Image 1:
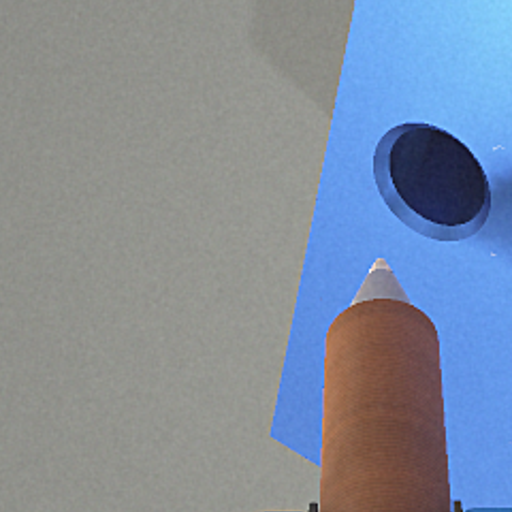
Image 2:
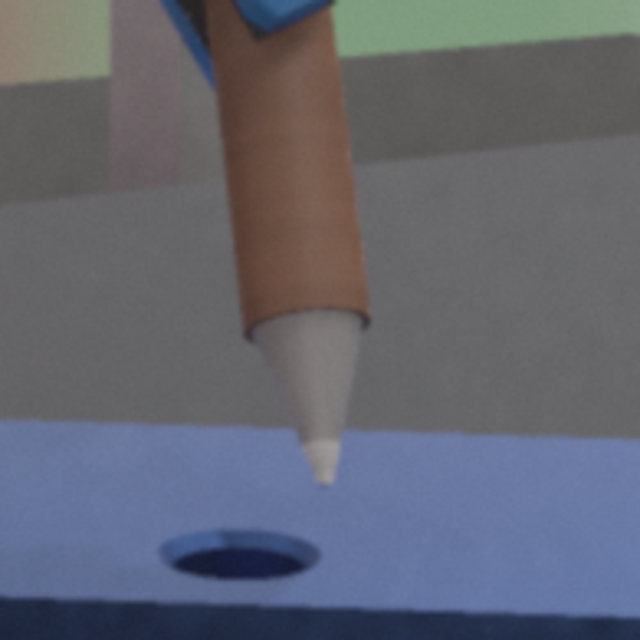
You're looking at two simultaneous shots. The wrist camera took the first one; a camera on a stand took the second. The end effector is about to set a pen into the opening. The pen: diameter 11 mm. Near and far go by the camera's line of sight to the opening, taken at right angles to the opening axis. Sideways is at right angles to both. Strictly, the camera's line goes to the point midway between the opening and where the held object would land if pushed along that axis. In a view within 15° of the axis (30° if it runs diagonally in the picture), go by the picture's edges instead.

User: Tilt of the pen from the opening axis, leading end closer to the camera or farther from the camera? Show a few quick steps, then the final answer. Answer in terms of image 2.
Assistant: If it were straight, the pen would be seen about 73° from end-on
It's seen about 103° from end-on
Its back end leans 103 - 73 = 30° farther from the camera, so its leading end points closer to the camera
Final answer: closer
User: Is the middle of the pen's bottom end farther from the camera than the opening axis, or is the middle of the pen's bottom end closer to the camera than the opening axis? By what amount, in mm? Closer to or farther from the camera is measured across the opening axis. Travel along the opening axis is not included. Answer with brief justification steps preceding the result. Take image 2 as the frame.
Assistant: Image 2: leading end at [325, 484], opening at [239, 554]
Image 1: leading end at [380, 262], opening at [430, 183]
Let g be the gap along the axis, d the offset away from image 2's camera, and s the offset to the right in image 2
s ≈ 7.1 mm
In image 2 it looks 5.9 mm out along the axis: 0.95 g + 0.31 d - 0.01 s = 5.9
In image 1 it looks 2.1 mm across the axis (down is positive): 0.91 d + 0.41 s = 2.1
Solving: g = 6.6 mm, d = -0.9 mm
Final answer: closer, 0.9 mm
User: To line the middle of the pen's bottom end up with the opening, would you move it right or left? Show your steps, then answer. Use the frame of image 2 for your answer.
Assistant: Leading end at [325, 484], opening at [239, 554]
Gap along the axis ≈ 6.5 mm
Pushed straight in, it lands at [323, 559]
Its miss has a component of 84.7 px right
Scale that way ≈ 11.91 px/mm
Offset = 84.7 / 11.91 = 7.1 mm
Final answer: left
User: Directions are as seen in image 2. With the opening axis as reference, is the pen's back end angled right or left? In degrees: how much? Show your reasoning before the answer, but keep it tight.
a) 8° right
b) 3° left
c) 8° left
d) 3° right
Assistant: Leading end at [325, 484]
30 mm back along its center line: [285, 146]
If it were straight, that would be at [335, 125]
The difference has a component of 48.5 px left
At about 12.01 px/mm, that's 48.5 / 12.01 = 4.0 mm
Its back end leans asin(4.0 / 30) = 8° that way, so its leading end points right
Final answer: c
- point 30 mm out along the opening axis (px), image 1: [266, 347]
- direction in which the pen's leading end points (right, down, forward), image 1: [-0.02, -0.64, 0.77]
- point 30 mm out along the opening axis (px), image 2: [246, 201]
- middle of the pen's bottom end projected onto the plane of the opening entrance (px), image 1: [411, 230]
